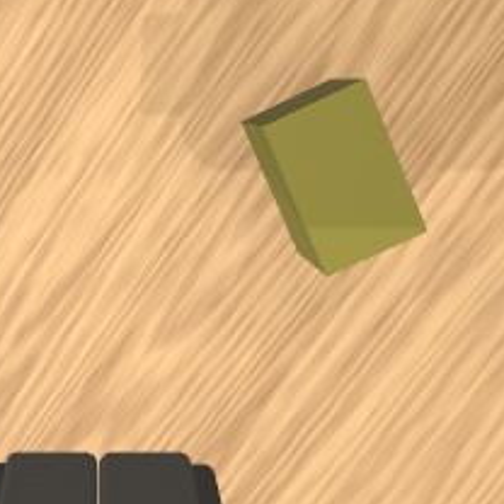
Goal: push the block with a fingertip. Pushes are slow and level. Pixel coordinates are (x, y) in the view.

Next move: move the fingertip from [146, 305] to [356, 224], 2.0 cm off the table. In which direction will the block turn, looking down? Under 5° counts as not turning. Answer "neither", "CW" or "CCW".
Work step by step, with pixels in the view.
In the view, it goes mostly right.
The center of mass is at [328, 173].
The push's line passes below the center of mass.
Pushing right, below the center of mass, turns it counterclockwise.
Answer: CCW
